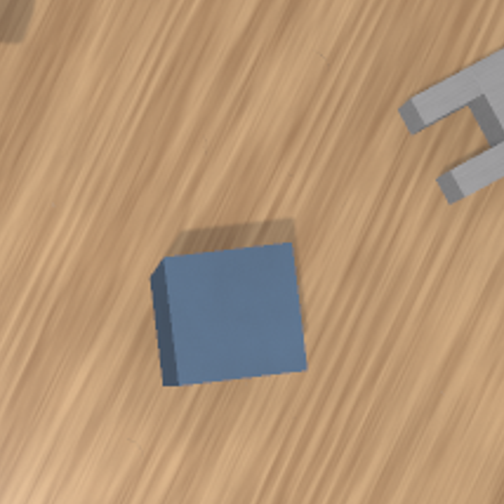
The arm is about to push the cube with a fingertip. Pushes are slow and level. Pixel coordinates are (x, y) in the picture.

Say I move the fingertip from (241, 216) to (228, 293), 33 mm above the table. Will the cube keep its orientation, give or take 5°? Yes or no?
Yes
